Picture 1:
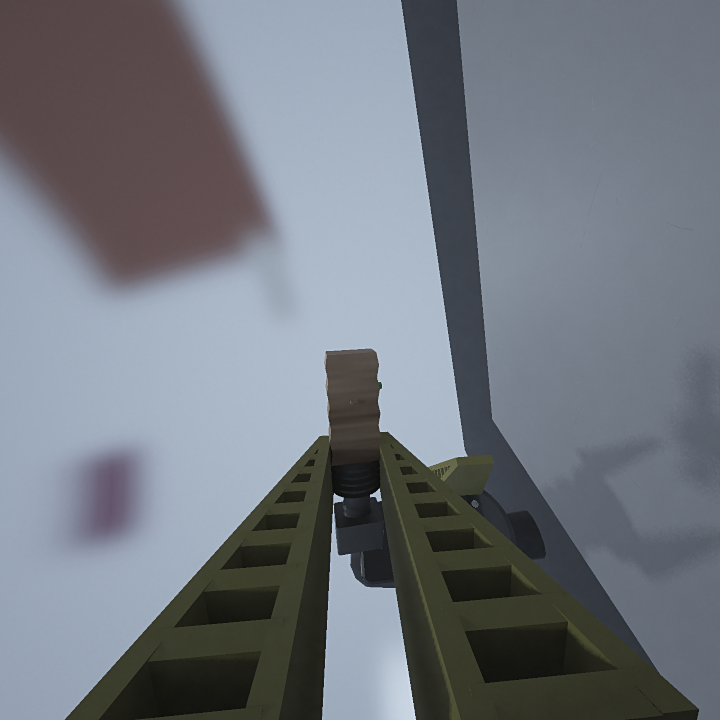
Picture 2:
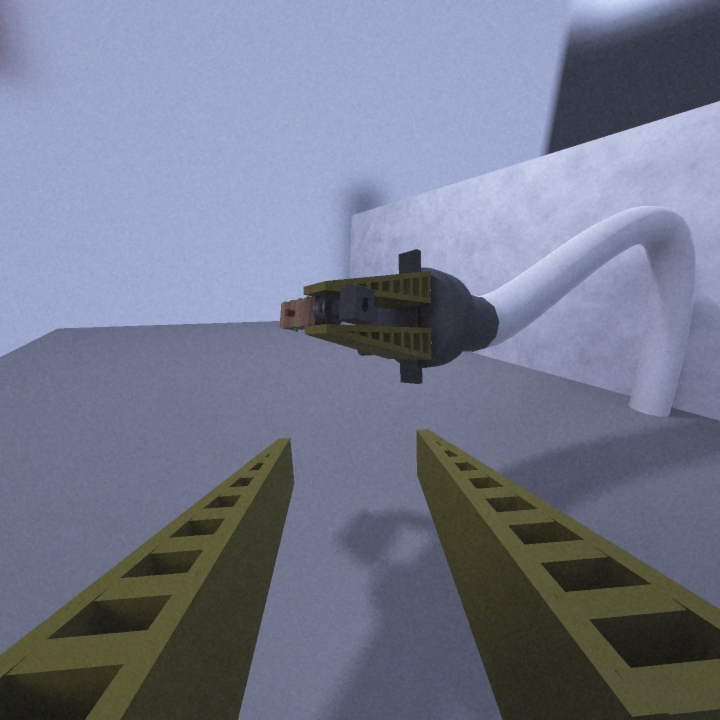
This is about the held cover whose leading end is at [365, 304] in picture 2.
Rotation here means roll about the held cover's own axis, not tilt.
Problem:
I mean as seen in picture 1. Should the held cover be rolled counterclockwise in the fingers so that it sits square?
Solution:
no
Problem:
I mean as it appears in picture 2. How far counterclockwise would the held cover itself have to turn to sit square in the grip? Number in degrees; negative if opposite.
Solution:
7
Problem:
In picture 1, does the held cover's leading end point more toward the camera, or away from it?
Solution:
away
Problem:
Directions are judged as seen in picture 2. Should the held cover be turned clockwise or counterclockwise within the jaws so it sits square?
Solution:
counterclockwise
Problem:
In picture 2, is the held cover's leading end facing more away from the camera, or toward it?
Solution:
toward
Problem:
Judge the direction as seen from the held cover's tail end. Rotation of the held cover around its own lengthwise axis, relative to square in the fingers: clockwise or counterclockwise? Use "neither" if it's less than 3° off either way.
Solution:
counterclockwise
